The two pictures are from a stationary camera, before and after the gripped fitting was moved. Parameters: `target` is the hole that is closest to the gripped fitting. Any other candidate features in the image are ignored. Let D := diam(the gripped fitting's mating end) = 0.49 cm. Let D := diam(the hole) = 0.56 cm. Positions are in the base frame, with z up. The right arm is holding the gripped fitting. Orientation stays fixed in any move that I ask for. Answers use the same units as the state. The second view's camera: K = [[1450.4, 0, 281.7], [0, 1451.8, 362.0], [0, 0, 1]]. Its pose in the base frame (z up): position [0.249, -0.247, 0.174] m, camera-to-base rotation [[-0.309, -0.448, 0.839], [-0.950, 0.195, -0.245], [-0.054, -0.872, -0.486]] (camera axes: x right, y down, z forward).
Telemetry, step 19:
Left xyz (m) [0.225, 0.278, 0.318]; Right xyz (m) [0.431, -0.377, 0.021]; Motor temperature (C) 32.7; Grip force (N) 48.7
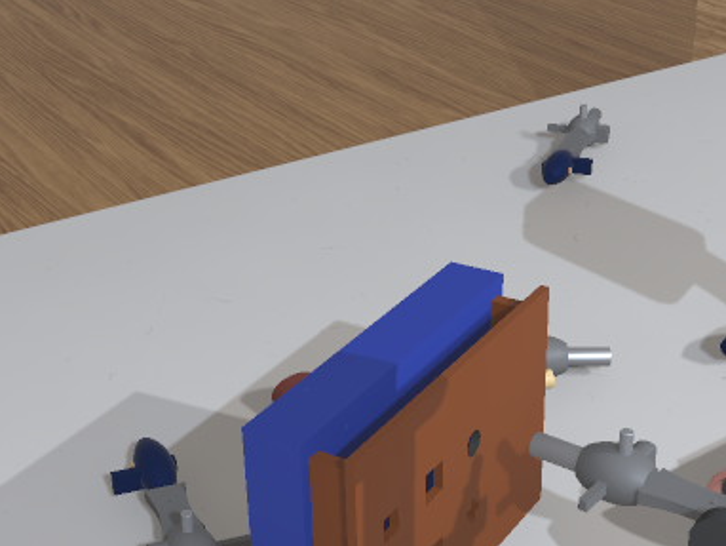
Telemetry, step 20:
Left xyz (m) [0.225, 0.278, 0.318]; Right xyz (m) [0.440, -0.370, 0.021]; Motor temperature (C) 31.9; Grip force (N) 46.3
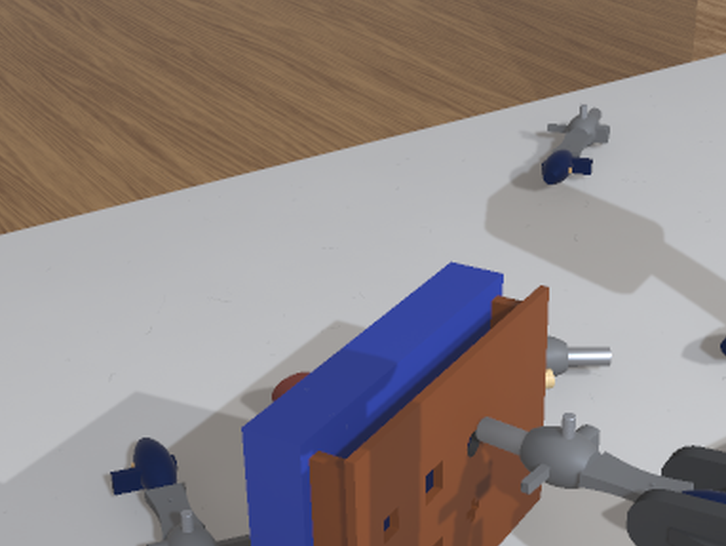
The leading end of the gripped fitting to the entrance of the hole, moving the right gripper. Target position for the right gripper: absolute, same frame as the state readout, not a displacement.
[0.438, -0.367, 0.019]

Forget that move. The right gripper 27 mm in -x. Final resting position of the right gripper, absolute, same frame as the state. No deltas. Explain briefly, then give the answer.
Now at [0.440, -0.370, 0.021]
Move by [-0.027, 0.000, 0.000]
x: 0.440 - 0.027 = 0.413
y: -0.370 + 0.000 = -0.370
z: 0.021 + 0.000 = 0.021
=> [0.413, -0.370, 0.021]

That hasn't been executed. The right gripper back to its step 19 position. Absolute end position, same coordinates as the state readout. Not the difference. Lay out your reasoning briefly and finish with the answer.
Now at [0.440, -0.370, 0.021]
Move by [-0.009, -0.007, 0.000]
x: 0.440 - 0.009 = 0.431
y: -0.370 - 0.007 = -0.377
z: 0.021 + 0.000 = 0.021
=> [0.431, -0.377, 0.021]
